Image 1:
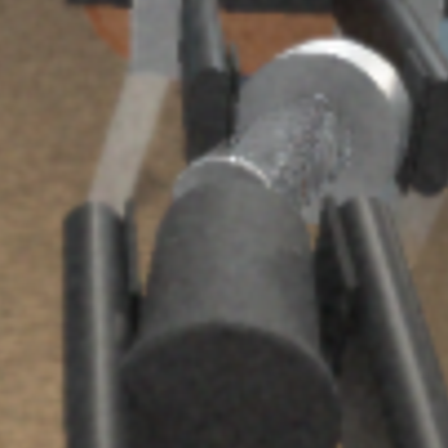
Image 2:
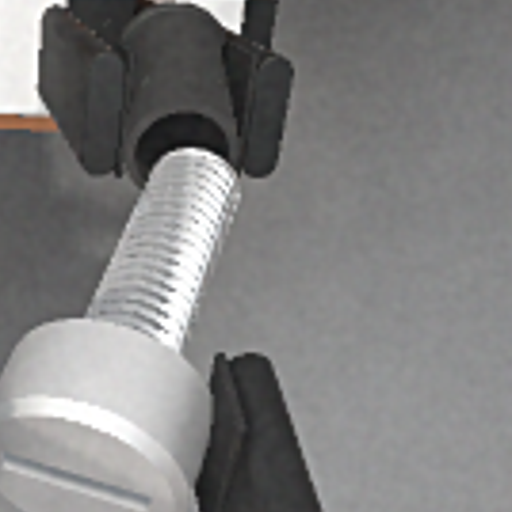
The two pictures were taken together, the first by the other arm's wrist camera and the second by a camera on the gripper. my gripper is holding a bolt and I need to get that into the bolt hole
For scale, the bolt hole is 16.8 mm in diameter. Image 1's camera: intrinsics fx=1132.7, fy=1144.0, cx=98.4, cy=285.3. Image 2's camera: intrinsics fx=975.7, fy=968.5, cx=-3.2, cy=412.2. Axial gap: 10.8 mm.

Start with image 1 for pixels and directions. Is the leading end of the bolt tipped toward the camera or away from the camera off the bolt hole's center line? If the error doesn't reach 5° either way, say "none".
toward
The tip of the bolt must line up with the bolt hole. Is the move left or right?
right
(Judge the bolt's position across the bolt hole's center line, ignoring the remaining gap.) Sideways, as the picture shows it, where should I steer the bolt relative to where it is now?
Further right
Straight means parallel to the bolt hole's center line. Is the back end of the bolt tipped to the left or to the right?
right
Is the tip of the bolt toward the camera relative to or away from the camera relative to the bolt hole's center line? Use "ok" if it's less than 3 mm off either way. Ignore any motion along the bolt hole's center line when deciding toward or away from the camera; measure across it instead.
ok
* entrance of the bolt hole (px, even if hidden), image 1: (231, 252)
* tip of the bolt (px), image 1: (221, 212)
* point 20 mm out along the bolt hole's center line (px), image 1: (235, 191)
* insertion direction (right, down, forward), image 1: [-0.13, 0.46, -0.88]
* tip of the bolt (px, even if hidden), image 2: (195, 184)
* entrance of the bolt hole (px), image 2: (181, 154)
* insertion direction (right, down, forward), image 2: [0.07, -0.71, 0.70]
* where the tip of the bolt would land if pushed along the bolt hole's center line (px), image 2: (191, 151)
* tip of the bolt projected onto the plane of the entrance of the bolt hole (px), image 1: (218, 247)
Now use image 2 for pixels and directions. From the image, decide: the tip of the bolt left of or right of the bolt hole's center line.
right
